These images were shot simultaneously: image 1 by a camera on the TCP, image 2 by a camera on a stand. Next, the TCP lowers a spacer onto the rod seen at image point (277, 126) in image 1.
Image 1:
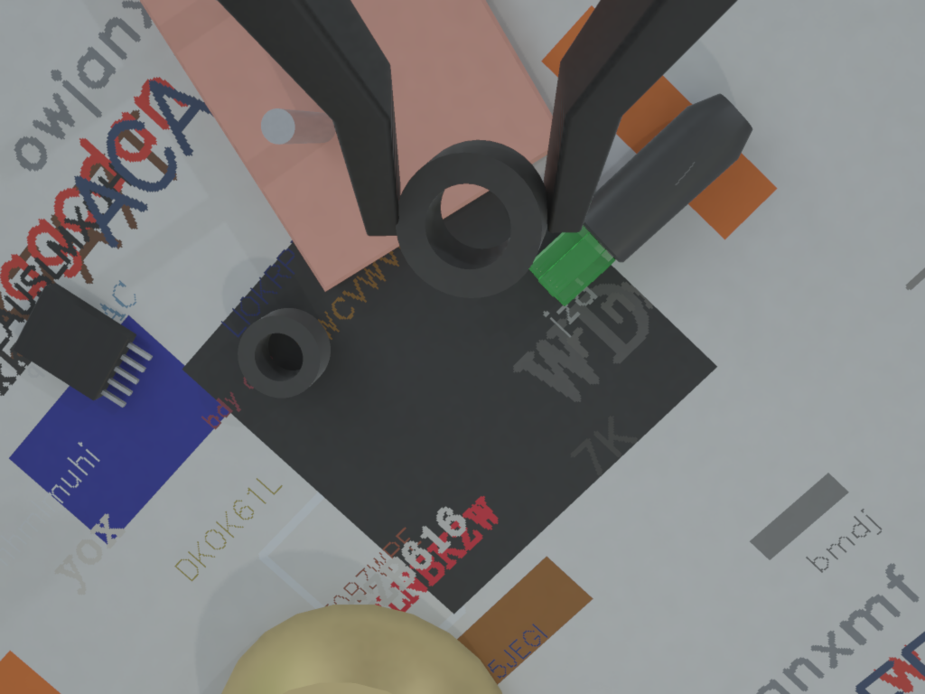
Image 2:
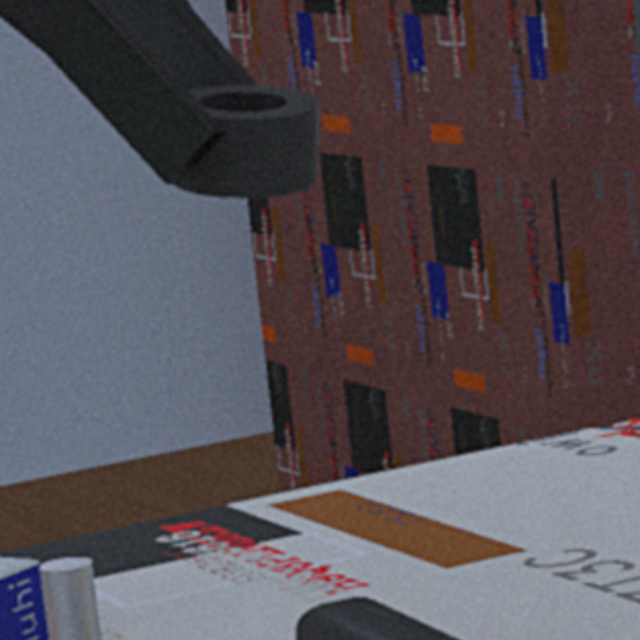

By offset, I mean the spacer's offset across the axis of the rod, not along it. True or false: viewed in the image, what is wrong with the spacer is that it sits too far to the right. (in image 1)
True
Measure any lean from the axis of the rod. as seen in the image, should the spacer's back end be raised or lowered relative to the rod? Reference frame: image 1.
it should be raised.
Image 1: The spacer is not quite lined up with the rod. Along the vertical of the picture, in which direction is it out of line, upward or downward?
Downward
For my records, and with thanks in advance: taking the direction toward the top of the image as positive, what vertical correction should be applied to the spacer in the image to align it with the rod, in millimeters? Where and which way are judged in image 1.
+11.5 mm
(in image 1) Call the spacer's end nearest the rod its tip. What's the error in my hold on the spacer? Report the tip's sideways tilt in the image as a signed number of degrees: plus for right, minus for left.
4.8°
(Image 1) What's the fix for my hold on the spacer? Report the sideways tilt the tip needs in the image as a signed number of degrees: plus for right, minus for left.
-4.8°
